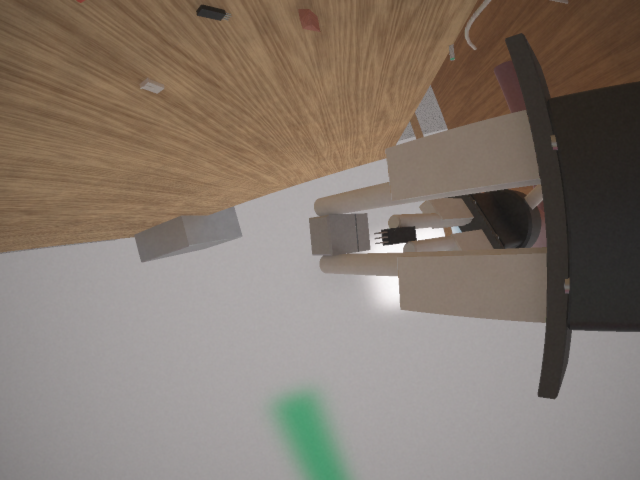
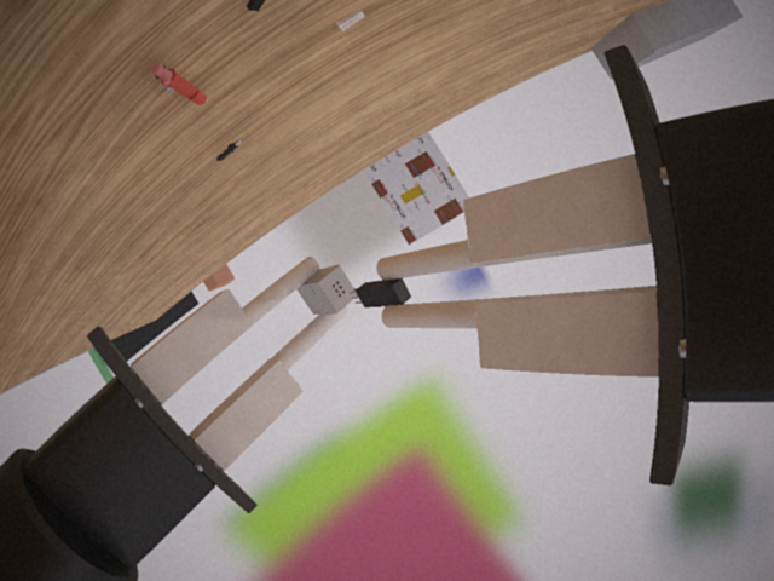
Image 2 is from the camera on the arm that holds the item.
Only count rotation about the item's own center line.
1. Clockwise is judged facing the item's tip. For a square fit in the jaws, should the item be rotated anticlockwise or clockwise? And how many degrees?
28° anticlockwise
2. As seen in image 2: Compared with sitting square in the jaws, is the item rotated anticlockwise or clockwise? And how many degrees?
28° anticlockwise
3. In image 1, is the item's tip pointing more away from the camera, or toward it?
Toward
